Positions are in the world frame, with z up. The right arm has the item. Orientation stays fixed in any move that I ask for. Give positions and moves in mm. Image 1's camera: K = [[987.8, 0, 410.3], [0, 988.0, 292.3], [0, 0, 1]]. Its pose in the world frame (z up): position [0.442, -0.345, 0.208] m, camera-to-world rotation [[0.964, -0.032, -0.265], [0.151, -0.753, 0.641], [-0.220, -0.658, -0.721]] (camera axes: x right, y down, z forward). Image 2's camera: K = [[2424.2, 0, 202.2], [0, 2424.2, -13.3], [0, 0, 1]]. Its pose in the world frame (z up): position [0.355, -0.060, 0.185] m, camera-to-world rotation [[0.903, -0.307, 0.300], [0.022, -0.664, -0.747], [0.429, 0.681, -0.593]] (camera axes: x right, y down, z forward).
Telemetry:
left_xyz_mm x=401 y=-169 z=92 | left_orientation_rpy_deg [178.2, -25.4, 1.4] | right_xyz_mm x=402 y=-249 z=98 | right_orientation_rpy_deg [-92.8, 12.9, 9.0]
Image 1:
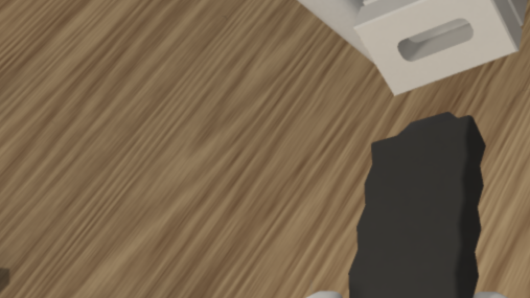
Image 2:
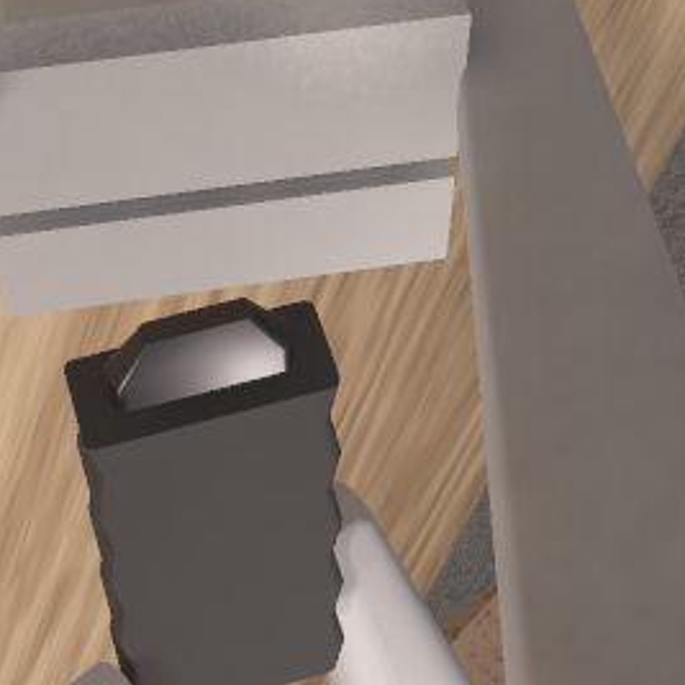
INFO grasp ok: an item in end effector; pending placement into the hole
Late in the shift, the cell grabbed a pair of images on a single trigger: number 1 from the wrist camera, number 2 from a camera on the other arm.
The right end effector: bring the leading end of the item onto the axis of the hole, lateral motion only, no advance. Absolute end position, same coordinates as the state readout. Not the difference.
x=401 y=-249 z=103

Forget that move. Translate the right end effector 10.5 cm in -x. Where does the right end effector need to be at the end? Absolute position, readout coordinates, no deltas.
x=297 y=-249 z=98

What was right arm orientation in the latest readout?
[-92.8, 12.9, 9.0]
